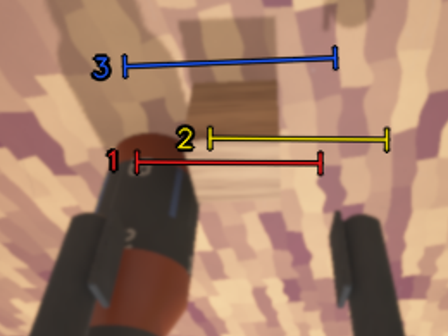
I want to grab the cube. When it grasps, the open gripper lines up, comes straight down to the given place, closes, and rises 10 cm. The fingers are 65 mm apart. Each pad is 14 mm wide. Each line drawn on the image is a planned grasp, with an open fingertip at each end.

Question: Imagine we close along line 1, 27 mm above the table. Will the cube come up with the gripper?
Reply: Yes.
